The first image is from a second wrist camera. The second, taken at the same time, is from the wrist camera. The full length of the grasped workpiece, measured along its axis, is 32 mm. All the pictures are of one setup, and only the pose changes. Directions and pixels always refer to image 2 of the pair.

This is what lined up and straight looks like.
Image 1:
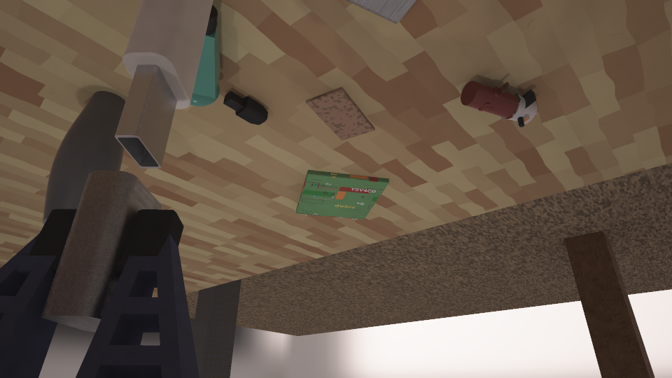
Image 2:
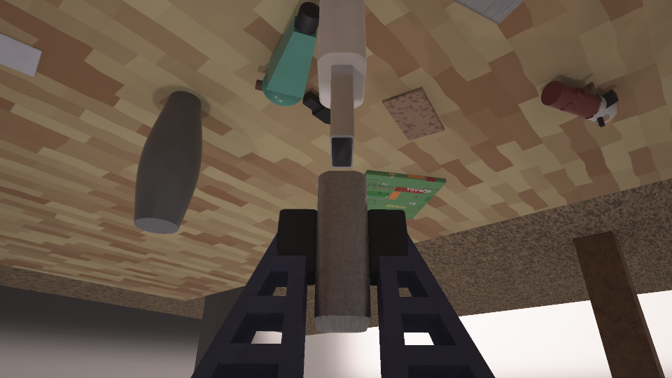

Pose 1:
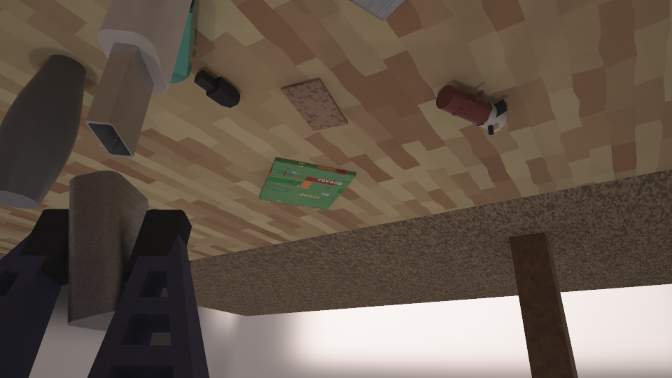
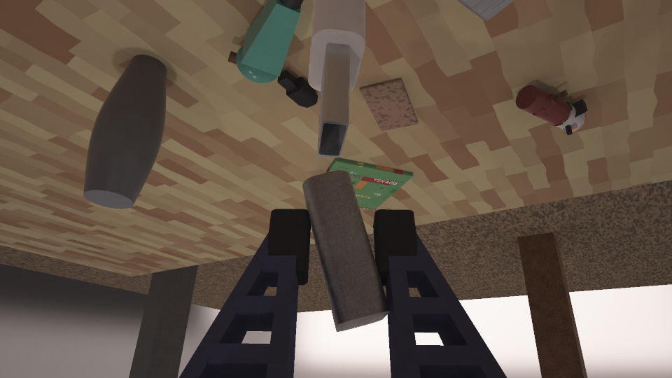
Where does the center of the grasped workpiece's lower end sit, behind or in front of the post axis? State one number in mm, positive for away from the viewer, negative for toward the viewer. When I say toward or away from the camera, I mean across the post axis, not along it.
8.2
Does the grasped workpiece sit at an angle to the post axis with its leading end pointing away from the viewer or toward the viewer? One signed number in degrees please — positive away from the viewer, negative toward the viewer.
-1.4
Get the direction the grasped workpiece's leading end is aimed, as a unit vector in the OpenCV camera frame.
[-0.24, -0.88, 0.40]
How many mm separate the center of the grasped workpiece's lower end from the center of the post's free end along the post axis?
9.8 mm

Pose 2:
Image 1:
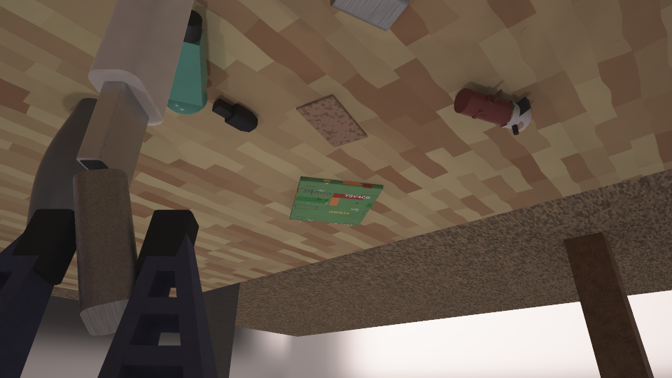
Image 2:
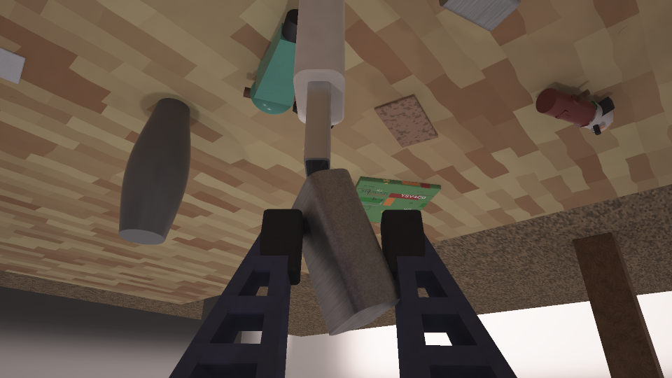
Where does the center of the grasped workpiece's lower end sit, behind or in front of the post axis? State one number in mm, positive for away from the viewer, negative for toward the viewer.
2.0
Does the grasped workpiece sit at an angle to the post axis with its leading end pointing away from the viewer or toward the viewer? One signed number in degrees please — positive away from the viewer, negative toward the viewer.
1.0
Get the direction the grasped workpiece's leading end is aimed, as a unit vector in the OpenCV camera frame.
[-0.33, -0.83, 0.45]
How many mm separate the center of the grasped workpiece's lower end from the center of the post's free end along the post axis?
4.1 mm
